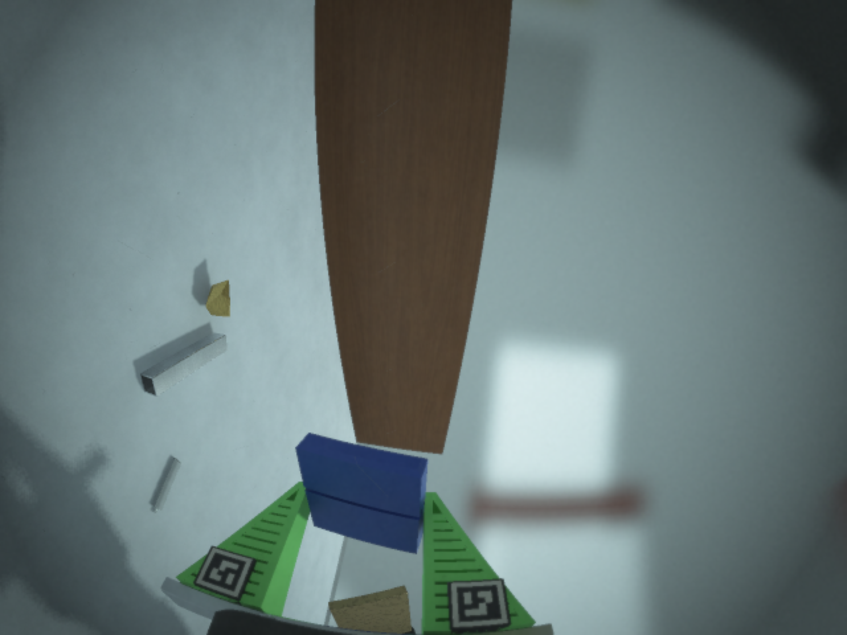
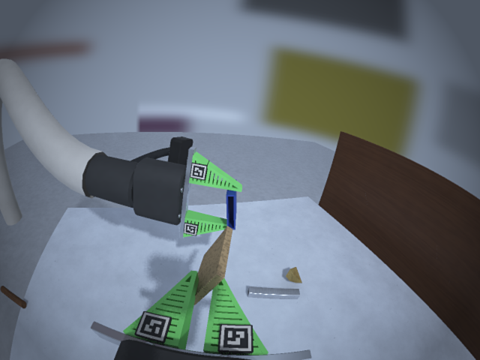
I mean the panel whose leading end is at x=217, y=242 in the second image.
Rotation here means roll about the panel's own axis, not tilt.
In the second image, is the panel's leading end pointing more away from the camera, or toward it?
Away

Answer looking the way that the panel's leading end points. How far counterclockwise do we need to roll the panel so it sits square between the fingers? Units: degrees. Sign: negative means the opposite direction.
32

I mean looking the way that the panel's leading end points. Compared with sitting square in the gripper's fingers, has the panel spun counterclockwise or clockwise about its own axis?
Clockwise

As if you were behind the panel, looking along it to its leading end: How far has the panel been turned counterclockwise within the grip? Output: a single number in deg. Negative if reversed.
-32

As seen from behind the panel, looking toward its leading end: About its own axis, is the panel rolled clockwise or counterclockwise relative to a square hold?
Clockwise
